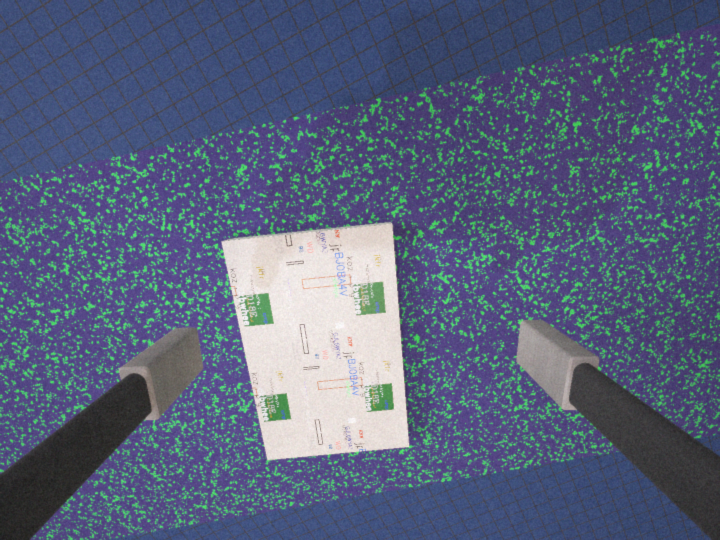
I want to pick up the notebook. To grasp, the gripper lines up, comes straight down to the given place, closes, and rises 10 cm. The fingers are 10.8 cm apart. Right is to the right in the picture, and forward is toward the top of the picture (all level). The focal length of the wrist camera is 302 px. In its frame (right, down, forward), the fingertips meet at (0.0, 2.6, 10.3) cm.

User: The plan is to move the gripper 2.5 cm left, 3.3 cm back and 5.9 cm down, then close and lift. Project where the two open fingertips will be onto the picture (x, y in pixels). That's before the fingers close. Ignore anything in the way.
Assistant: (217, 350) and (410, 346)

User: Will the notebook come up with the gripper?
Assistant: Yes.

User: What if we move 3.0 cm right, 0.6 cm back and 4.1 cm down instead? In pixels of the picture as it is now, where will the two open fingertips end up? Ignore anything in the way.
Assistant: (309, 317) and (534, 312)

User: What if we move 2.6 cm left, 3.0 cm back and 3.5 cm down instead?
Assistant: (190, 371) and (417, 365)

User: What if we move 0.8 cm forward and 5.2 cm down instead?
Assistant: (251, 283) and (466, 279)

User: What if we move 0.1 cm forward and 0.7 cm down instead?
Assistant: (210, 337) and (508, 330)

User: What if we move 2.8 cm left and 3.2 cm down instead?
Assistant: (173, 313) and (418, 308)

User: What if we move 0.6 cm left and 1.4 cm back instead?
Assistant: (188, 384) and (495, 376)
